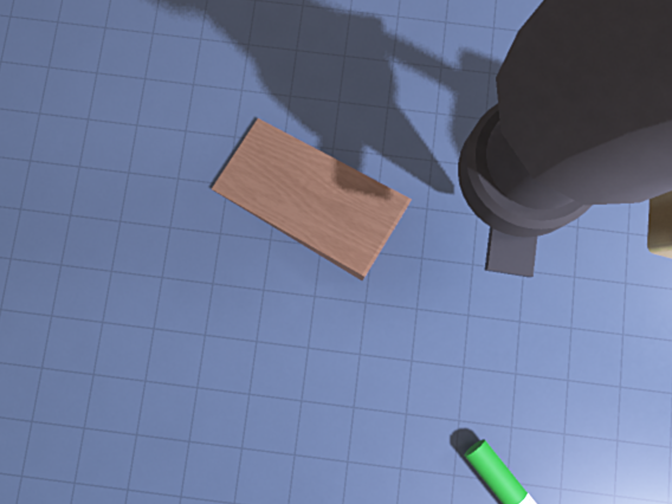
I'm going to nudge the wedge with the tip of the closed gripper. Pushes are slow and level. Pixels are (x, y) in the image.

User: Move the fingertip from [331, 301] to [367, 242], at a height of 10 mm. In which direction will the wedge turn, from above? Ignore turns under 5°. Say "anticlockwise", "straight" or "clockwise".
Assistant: anticlockwise
